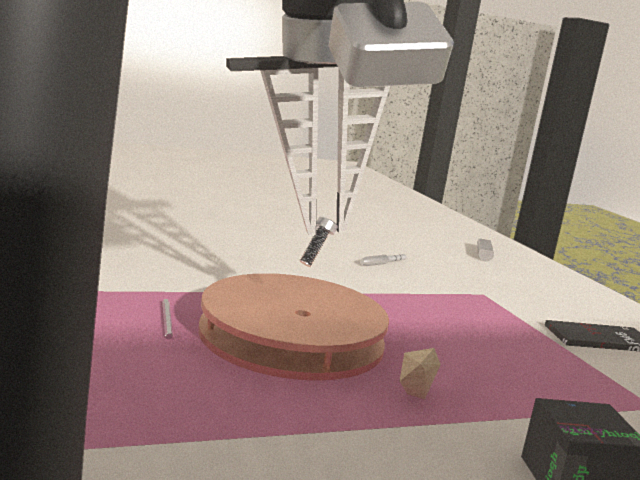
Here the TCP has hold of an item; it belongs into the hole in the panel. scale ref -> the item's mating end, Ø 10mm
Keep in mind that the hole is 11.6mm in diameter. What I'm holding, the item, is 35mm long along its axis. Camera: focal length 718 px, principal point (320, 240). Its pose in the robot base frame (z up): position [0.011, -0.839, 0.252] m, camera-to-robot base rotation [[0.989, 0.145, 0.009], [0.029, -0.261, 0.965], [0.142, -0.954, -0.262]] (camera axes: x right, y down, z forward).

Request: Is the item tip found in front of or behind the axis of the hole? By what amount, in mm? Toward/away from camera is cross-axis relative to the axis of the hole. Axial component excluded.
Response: 2 mm behind

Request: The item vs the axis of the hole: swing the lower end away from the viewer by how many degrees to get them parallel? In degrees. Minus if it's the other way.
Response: +26

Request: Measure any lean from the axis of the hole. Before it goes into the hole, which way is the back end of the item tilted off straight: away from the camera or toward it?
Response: The back end is tilted 26° away from the camera.

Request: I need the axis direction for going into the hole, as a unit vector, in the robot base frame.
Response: [0.00, 0.00, -1.00]

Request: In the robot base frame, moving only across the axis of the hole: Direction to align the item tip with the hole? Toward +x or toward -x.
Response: +x

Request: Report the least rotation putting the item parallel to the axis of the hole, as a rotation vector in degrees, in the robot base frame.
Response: [25, -21, 0]

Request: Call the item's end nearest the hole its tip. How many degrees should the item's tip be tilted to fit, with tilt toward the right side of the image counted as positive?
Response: 21°

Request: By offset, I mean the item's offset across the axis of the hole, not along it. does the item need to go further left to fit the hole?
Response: no

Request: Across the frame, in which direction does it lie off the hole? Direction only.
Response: left

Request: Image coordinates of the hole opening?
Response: (302, 313)

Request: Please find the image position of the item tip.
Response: (304, 264)

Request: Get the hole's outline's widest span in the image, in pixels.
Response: 16

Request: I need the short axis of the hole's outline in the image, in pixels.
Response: 6

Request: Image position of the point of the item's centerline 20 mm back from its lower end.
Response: (318, 239)

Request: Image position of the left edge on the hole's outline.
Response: (294, 312)

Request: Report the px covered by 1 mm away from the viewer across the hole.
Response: 0.5

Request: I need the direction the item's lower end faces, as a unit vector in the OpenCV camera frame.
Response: [-0.48, 0.86, -0.18]

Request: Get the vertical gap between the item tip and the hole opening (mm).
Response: 36

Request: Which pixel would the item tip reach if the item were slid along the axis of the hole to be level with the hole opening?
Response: (298, 311)
